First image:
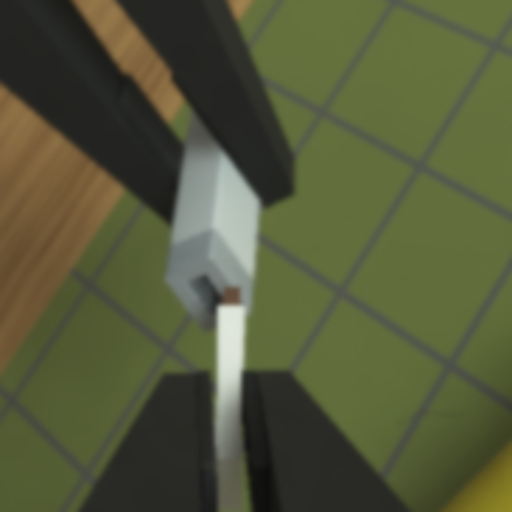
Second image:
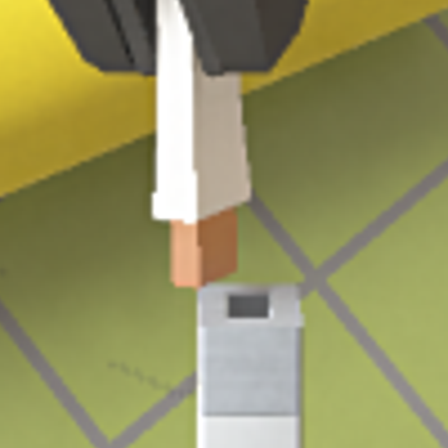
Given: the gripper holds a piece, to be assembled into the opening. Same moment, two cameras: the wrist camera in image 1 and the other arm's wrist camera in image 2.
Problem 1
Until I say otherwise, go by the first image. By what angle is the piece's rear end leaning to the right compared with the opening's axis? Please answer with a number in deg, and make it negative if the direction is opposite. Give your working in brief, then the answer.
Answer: Tip at [231, 302]
20 mm back along its center line: [228, 430]
If it were straight, that would be at [220, 427]
The difference has a component of 8.6 px to the right
At about 9.11 px/mm, that's 8.6 / 9.11 = 0.9 mm
Its rear end leans asin(0.9 / 20) = 3° that way, so its tip points to the left
Answer: 3
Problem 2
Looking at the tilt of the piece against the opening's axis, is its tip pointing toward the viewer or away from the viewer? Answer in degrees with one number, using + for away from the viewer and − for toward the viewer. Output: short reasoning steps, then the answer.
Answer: Tip at [231, 302]
20 mm back along its center line: [228, 430]
If it were straight, that would be at [220, 427]
The difference has a component of 1.3 px away from the viewer
At about 6.72 px/mm, that's 1.3 / 6.72 = 0.2 mm
Its rear end leans asin(0.2 / 20) = 1° that way, so its tip points toward the viewer
Answer: -1
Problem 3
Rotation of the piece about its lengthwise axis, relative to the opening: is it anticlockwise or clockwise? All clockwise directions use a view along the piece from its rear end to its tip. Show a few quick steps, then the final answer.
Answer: Across its tip, its midline runs from [223, 301] to [240, 302]
Matched to the opening, that would run from [224, 305] to [239, 298]
So it's rolled about 31° clockwise
Answer: clockwise
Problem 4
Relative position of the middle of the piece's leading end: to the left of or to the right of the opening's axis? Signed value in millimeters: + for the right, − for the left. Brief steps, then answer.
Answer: Tip at [231, 302], opening at [207, 295]
Gap along the axis ≈ 1.5 mm
Pushed straight in, it lands at [232, 293]
Its miss has a component of 24.2 px to the right
Scale that way ≈ 8.15 px/mm
Offset = 24.2 / 8.15 = 3.0 mm
Answer: 3.0
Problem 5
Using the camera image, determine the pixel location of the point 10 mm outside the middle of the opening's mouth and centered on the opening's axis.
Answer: [201, 354]
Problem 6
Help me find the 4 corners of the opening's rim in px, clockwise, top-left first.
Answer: [186, 283], [205, 275], [229, 308], [210, 316]
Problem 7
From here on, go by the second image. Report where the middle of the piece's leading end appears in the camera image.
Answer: [206, 278]
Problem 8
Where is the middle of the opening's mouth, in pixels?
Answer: [249, 305]
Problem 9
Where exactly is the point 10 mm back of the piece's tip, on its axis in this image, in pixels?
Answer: [201, 130]
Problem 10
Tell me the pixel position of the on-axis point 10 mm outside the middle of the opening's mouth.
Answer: [249, 157]
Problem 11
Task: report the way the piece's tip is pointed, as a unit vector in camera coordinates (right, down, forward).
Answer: [0.03, 1.00, 0.01]
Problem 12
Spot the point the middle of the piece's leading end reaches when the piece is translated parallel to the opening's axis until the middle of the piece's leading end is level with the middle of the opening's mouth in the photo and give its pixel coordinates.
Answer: [206, 300]
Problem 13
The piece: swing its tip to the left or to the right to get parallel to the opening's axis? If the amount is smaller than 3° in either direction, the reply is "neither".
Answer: neither
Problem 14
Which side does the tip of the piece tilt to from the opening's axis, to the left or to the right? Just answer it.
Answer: right
